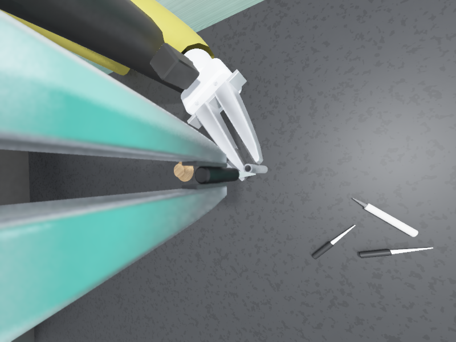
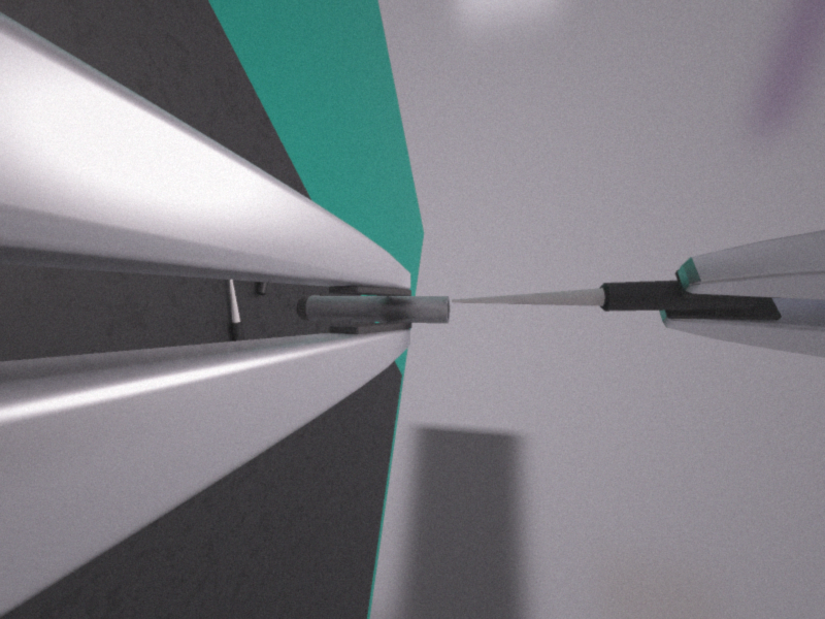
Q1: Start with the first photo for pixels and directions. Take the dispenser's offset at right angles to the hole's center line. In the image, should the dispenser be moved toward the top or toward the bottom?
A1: Top

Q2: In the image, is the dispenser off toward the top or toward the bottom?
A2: Bottom

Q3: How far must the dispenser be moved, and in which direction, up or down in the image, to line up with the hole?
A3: 5.1 mm up

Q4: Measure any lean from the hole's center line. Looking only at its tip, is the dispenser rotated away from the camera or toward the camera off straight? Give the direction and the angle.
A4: Away from the camera, 2°

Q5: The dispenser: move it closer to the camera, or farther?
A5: Farther

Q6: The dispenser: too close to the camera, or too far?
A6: Too close

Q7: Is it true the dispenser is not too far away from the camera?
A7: Yes
